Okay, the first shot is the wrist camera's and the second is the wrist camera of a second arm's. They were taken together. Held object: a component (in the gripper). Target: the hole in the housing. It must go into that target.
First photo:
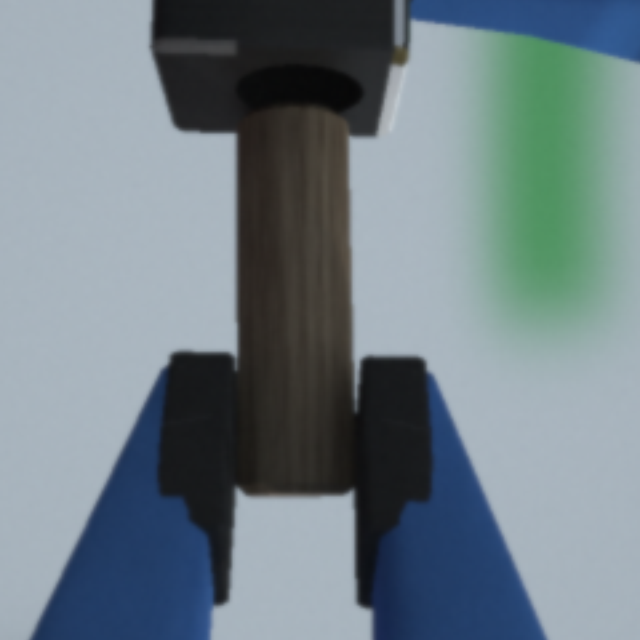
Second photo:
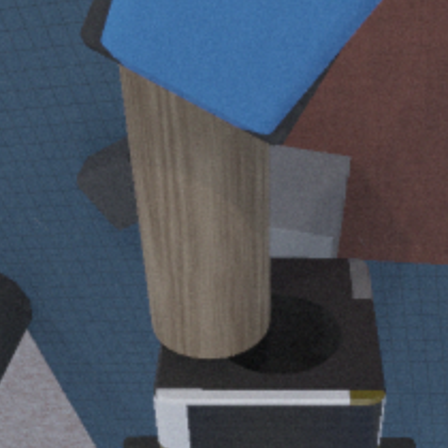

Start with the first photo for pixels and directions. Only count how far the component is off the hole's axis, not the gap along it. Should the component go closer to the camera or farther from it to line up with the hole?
Closer

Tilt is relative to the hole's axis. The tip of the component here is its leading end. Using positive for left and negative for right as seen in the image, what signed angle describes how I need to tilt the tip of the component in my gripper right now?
-2°

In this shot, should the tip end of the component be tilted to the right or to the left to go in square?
It should be tilted to the right.
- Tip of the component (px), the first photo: [292, 121]
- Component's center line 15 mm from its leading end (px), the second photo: [204, 217]
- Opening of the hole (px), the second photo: [277, 332]

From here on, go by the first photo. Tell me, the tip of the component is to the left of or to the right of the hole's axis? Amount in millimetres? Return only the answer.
0.8 mm left

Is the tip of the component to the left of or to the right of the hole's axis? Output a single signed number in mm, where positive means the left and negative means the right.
0.8
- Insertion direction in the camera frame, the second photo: [-0.01, 0.72, 0.69]
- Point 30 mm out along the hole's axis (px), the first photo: [293, 345]
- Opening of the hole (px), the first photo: [299, 92]

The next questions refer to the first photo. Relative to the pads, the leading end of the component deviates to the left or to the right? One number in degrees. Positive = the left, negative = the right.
2
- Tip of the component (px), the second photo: [211, 325]
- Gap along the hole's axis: 0.4 mm
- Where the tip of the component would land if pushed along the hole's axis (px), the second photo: [211, 327]
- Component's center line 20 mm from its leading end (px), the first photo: [294, 277]
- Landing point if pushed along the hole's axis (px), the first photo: [292, 118]
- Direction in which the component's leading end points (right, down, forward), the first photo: [-0.02, -0.98, 0.20]
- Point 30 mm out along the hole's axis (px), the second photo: [280, 84]
